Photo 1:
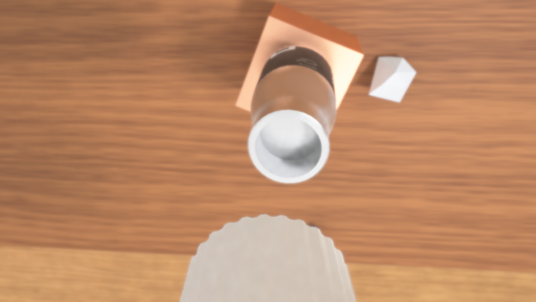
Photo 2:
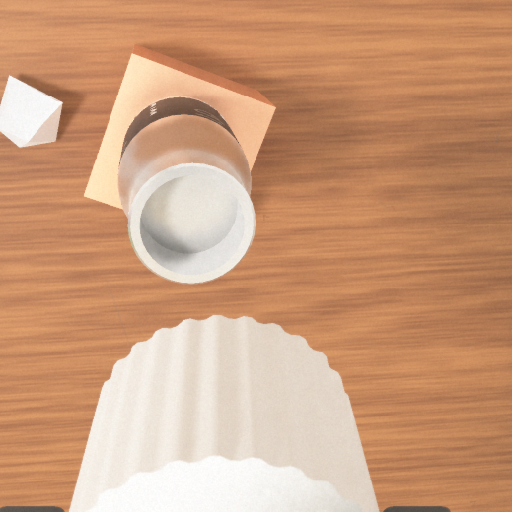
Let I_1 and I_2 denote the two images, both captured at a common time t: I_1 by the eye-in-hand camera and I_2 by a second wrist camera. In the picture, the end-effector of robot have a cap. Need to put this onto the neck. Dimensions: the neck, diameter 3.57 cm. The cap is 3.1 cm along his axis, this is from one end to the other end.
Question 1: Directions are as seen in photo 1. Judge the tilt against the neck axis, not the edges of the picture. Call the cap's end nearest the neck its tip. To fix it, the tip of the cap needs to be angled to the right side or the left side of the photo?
It needs to be angled to the right side.
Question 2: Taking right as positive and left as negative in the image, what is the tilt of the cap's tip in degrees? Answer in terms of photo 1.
-5°
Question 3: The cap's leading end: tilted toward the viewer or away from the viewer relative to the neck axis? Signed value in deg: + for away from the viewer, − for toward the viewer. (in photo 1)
5
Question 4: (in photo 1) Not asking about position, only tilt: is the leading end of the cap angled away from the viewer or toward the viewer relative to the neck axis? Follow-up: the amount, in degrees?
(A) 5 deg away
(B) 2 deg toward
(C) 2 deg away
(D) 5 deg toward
A
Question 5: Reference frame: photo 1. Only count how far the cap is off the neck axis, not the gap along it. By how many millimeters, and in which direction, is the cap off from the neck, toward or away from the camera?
4.8 mm toward the camera
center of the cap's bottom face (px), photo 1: (268, 285)
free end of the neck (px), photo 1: (288, 148)
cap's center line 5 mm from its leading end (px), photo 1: (268, 298)
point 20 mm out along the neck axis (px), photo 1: (285, 170)
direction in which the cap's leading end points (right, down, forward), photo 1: [0.00, -0.37, 0.93]
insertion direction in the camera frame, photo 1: [0.10, -0.44, 0.89]
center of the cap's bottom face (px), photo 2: (223, 426)
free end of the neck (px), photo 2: (192, 226)
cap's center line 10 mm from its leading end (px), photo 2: (223, 469)
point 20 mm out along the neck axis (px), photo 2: (196, 250)
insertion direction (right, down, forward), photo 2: [-0.10, -0.30, 0.95]
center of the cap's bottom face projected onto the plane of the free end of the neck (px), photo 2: (193, 242)
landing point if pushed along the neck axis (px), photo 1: (288, 138)
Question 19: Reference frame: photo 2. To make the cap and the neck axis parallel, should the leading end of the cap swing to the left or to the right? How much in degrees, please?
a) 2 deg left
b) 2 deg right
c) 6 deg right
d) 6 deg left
d
